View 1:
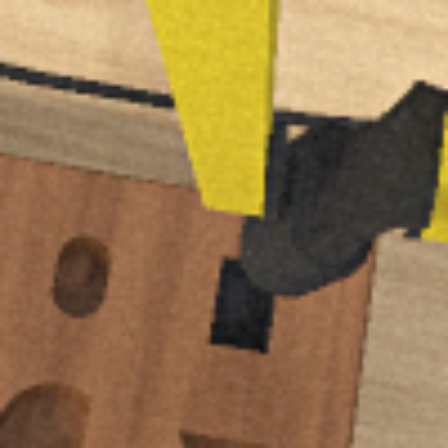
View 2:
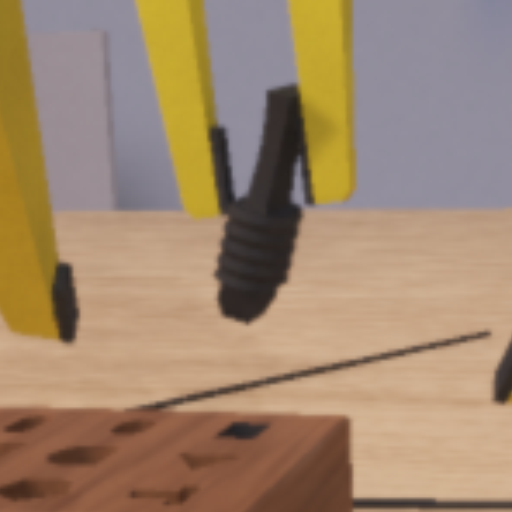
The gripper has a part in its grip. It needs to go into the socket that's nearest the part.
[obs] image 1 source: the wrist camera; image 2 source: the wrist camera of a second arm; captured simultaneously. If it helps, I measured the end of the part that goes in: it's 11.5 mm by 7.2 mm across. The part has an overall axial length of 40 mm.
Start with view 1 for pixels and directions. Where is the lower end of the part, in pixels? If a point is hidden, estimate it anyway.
x=266, y=234
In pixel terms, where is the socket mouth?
x=244, y=304
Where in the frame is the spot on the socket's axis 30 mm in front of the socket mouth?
x=273, y=223
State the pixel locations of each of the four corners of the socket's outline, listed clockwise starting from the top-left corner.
x=222, y=255, x=281, y=265, x=268, y=354, x=208, y=343
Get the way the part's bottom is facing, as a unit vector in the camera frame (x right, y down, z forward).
[-0.40, 0.16, 0.90]
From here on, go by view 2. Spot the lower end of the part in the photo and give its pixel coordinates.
x=243, y=315
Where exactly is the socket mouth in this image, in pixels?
x=243, y=430
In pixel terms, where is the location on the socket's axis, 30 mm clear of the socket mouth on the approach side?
x=236, y=261
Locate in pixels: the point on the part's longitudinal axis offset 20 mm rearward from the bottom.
x=267, y=206
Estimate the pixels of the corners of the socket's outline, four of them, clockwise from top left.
x=212, y=437, x=232, y=422, x=273, y=423, x=254, y=439
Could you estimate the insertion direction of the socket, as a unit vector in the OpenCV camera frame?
[0.04, 0.97, 0.23]
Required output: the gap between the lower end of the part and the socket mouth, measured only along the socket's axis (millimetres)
20.3 mm
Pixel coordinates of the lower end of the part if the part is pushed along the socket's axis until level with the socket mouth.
x=247, y=427
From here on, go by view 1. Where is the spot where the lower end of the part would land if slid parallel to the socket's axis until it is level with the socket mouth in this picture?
x=248, y=287
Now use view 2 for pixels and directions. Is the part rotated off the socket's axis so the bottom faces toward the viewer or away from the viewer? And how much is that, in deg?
away, 10°
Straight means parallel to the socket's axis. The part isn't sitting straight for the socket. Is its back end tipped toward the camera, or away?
Toward
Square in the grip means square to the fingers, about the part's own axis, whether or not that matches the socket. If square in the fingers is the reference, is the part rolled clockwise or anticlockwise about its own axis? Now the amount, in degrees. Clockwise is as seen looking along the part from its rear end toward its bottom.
clockwise, 4°
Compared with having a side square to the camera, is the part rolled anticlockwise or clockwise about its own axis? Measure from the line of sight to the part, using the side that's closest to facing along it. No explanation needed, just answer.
clockwise
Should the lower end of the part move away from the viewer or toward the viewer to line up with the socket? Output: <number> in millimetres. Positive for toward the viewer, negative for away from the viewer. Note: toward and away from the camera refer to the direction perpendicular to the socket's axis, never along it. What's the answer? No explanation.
2.2
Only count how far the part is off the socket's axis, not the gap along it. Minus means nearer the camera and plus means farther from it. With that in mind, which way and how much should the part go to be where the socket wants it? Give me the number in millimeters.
-2.2 mm
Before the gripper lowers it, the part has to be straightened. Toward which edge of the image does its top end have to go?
Left
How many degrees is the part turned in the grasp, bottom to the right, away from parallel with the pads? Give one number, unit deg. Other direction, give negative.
-22
